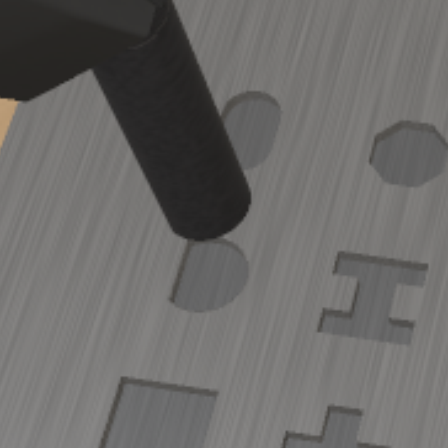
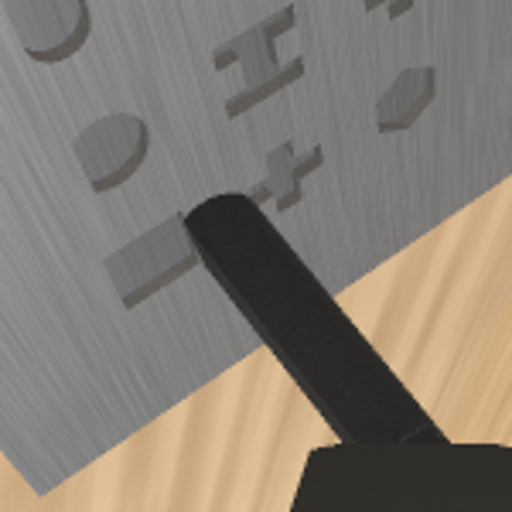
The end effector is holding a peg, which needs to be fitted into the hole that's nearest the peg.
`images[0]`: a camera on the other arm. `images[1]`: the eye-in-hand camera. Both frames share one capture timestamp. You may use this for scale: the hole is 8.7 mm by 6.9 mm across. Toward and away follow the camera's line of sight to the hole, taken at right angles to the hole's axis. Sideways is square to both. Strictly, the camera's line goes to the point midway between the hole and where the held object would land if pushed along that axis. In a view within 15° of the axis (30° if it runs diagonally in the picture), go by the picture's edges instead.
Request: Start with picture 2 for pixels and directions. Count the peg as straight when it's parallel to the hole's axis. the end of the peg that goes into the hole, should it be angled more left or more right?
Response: left
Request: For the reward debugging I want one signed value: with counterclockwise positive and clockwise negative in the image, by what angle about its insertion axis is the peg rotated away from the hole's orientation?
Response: 3.7°
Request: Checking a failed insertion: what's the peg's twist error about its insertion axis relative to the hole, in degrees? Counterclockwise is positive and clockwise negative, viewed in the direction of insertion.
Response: 3.7°
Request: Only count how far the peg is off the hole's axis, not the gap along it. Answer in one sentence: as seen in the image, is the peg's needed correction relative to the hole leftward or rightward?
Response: Its needed correction is leftward.
